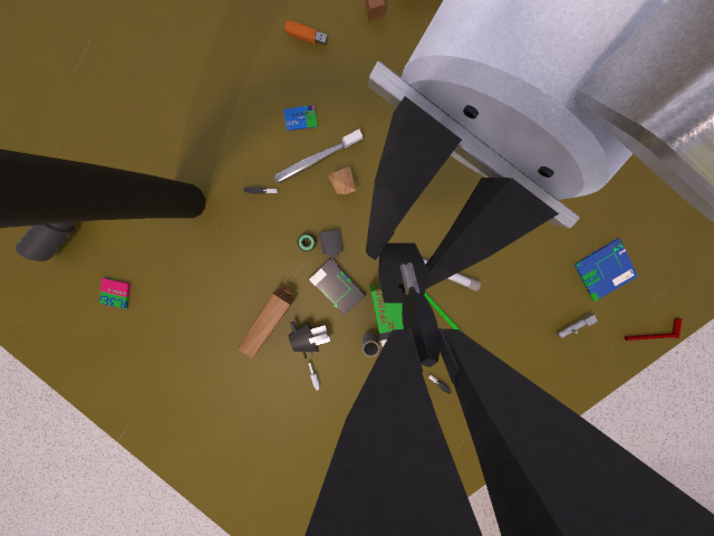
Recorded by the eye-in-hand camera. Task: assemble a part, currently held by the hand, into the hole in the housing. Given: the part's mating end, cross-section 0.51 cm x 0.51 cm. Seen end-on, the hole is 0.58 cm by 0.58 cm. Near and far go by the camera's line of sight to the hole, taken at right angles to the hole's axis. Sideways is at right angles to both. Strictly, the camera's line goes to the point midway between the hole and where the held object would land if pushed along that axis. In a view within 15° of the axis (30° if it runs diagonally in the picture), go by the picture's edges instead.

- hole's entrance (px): [405, 286]
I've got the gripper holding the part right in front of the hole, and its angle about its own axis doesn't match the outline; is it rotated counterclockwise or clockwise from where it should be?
It's rotated 29° clockwise from where it should be.
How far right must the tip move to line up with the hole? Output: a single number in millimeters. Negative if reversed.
-3
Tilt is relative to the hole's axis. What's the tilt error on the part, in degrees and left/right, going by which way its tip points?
4° right
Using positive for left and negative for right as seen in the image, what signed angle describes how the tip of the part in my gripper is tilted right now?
-4°
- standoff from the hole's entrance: 1 mm
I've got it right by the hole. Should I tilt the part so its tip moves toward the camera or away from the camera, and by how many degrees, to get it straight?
Tip away from the camera, 9°
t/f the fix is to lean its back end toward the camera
true
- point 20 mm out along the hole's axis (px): [415, 319]
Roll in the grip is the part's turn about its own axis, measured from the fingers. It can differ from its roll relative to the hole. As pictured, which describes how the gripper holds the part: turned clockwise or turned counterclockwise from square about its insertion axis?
It's held turned clockwise from square.
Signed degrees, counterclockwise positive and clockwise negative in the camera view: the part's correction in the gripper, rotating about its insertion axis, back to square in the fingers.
29°
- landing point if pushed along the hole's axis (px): [406, 265]
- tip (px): [406, 267]
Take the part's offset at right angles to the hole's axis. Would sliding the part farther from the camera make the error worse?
No
